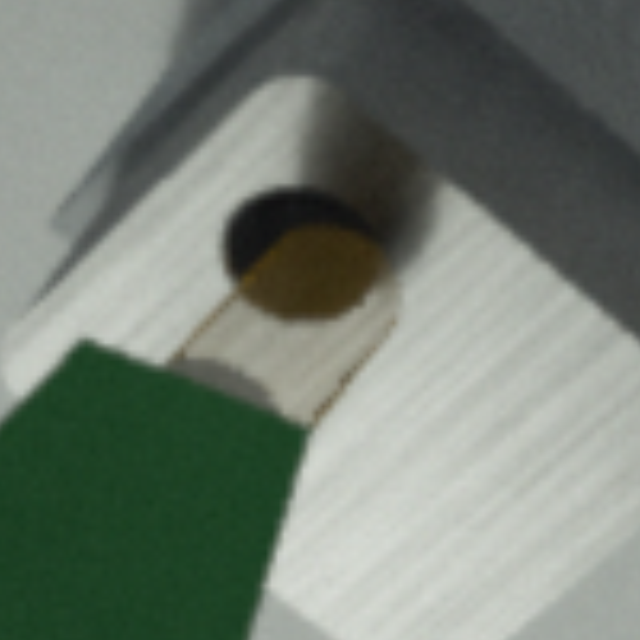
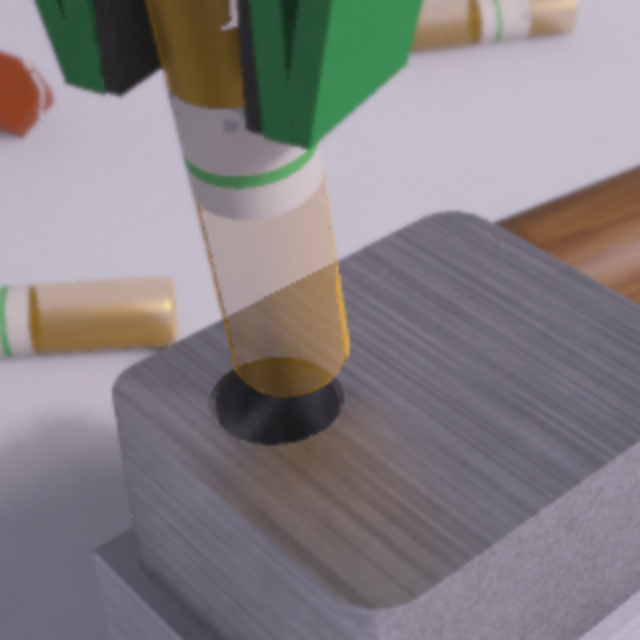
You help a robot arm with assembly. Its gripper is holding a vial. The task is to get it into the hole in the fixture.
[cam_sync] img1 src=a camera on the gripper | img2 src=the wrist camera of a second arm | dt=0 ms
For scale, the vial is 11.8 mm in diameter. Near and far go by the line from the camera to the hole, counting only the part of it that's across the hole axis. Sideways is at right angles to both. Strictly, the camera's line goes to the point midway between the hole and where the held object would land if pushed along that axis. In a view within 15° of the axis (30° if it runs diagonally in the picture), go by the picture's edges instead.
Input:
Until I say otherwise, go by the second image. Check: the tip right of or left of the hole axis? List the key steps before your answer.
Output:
Tip at (292, 357), hole at (276, 399)
Gap along the axis ≈ 2.4 mm
Pushed straight in, it lands at (293, 376)
Its miss has a component of 18.7 px right
Scale that way ≈ 10.01 px/mm
Offset = 18.7 / 10.01 = 1.9 mm
Answer: right
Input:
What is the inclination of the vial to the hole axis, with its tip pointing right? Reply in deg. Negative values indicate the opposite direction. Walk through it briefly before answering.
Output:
Tip at (292, 357)
30 mm back along its center line: (245, 115)
If it were straight, that would be at (276, 88)
The difference has a component of 32.9 px left
At about 11.63 px/mm, that's 32.9 / 11.63 = 2.8 mm
Its tail end leans asin(2.8 / 30) = 5° that way, so its tip points right
Answer: 5
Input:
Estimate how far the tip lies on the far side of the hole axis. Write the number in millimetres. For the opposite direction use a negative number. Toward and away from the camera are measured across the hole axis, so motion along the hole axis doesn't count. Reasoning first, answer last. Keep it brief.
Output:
The second image: tip at (292, 357), hole at (276, 399)
The first image: tip at (337, 285), hole at (299, 255)
Let g be the gap along the axis, d the offset away from the second image's camera, and s the offset to the right in the second image
s ≈ 1.9 mm
In the second image it looks 4.1 mm out along the axis: 0.76 g + 0.64 d - 0.01 s = 4.1
In the first image it looks 0.9 mm out along the axis: 0.56 g - 0.5 d + 0.66 s = 0.9
Solving: g = 2.5 mm, d = 3.5 mm
Answer: 3.5
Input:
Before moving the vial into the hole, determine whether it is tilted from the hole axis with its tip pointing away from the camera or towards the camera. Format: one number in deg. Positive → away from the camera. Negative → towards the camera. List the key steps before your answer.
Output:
If it were straight, the vial would be seen about 52° from end-on
It's seen about 44° from end-on
Its tail end leans 52 - 44 = 8° towards the camera, so its tip points away from the camera
Answer: 8
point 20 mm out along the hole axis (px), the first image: (227, 392)
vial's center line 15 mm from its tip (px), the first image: (259, 374)
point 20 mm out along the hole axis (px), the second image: (264, 230)
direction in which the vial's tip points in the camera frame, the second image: [0.08, 0.71, 0.69]
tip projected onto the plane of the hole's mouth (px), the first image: (344, 270)
